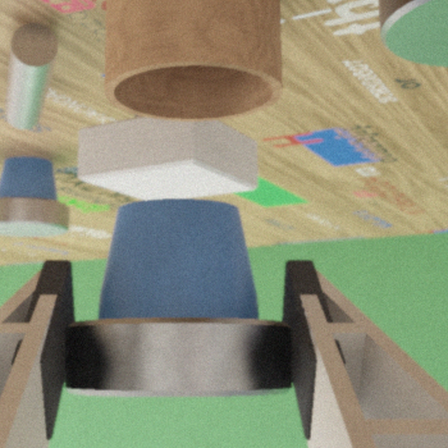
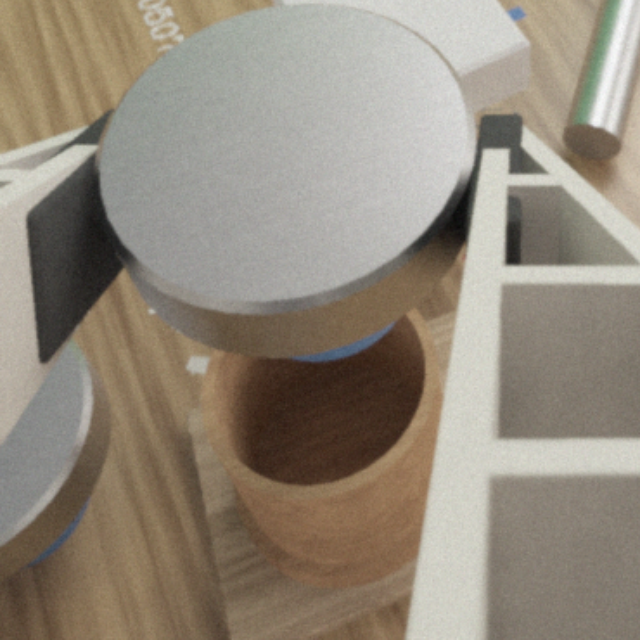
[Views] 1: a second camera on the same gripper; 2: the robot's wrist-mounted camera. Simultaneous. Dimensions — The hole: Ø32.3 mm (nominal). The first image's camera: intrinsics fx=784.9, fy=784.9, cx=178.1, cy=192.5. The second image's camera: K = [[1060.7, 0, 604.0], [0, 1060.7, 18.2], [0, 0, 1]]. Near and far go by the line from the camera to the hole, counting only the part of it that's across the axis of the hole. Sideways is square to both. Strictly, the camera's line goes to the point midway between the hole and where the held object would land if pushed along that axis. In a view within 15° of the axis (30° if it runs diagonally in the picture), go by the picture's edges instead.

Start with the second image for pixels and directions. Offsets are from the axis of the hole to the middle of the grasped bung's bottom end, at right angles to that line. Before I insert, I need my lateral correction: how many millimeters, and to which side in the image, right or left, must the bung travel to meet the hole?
4.9 mm, left

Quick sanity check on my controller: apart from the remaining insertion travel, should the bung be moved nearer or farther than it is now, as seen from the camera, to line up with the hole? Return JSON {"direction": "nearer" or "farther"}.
{"direction": "nearer"}

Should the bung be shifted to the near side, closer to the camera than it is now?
Yes

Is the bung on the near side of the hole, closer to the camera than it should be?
No
